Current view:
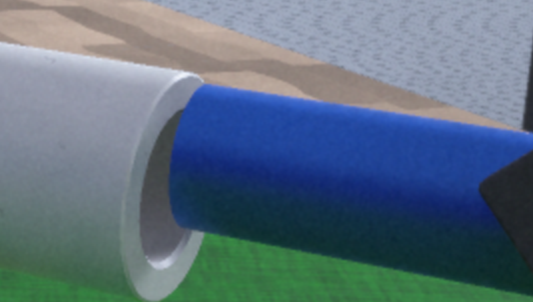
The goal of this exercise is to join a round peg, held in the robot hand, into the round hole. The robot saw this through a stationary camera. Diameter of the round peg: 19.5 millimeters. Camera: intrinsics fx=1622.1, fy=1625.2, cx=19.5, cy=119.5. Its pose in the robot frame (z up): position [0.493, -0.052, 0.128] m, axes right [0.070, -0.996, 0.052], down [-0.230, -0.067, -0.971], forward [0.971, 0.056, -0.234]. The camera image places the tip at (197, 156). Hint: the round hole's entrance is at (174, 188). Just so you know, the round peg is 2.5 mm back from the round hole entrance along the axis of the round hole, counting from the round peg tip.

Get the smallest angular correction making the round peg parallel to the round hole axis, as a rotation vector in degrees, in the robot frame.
[0, 0, -2]

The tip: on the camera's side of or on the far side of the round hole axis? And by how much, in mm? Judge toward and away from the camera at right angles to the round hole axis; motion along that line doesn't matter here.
0.5 mm to the camera's side

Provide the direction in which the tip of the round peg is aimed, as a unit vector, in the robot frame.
[0.40, 0.92, 0.00]

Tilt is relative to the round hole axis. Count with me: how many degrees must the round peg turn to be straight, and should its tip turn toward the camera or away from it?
2 degrees, away from the camera.

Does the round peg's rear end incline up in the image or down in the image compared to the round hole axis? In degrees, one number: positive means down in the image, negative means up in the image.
-1
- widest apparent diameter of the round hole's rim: 152 px
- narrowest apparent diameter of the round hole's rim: 57 px
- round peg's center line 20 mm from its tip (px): (343, 181)
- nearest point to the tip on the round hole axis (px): (191, 192)
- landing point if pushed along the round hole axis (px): (179, 153)
